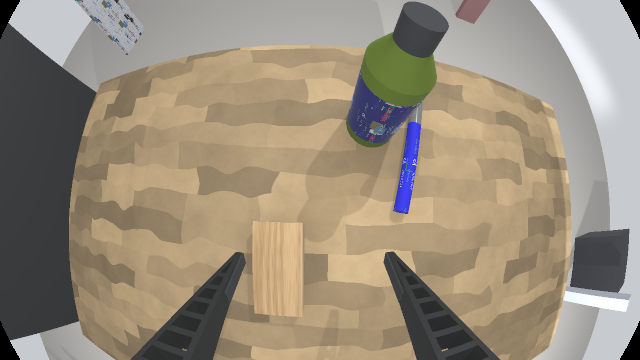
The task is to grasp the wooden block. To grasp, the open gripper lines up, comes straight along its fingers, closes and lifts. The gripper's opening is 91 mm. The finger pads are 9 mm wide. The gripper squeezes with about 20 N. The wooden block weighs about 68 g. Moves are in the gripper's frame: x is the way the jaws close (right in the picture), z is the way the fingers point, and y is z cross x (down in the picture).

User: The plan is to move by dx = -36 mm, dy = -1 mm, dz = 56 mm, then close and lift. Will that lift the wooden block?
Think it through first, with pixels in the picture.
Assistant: Open fingertips: (224, 214) and (325, 216)
Their height above the table: 33 mm
Way in: clear.
Between the pads: nothing. They close 6 mm to the side of it.
Answer: No.

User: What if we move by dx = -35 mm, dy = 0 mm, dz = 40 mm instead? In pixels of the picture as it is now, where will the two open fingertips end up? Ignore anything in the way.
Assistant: (219, 224) and (328, 227)

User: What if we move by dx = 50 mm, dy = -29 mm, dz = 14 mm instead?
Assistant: (320, 209) and (447, 205)

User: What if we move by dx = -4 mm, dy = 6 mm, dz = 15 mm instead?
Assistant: (246, 251) and (371, 251)

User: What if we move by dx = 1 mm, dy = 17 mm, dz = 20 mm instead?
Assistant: (257, 258) and (376, 258)

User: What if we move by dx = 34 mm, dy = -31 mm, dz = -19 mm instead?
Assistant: (288, 237) and (455, 229)

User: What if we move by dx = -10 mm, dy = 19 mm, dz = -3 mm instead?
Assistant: (235, 279) and (366, 282)

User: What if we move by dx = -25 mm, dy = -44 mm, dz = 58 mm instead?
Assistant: (230, 168) and (340, 167)

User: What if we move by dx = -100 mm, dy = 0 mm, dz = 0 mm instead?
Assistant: (137, 242) and (231, 256)
